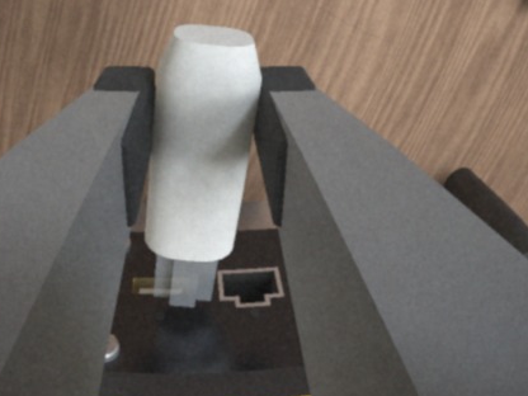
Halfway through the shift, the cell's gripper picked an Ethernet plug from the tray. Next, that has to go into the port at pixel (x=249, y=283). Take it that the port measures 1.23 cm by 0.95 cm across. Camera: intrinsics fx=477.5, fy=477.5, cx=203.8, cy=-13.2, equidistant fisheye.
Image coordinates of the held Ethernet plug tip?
[182, 288]
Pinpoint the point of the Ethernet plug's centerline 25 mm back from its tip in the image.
[194, 197]
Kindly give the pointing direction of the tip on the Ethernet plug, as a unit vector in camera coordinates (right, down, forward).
[-0.11, 0.98, 0.18]
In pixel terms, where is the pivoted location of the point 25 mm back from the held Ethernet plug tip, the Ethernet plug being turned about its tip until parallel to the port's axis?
[179, 204]
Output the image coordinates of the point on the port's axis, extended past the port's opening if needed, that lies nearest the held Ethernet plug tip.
[251, 268]
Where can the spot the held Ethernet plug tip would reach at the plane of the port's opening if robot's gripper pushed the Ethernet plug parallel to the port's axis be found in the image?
[183, 303]
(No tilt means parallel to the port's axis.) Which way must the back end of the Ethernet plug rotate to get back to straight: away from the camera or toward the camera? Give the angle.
Toward the camera, 6°
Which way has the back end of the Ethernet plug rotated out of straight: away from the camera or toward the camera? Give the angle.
Away from the camera, 6°
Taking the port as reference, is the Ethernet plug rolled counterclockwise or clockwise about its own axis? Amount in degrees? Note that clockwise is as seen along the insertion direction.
2° clockwise
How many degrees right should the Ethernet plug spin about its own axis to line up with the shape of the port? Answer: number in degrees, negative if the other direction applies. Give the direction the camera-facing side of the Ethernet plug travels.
2
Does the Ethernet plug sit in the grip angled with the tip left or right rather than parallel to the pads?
Left
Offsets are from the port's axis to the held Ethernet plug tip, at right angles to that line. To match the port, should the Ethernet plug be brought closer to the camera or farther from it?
Farther
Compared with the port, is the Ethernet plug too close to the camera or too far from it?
Too close
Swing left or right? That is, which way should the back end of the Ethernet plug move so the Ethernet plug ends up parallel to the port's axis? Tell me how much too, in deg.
6° left
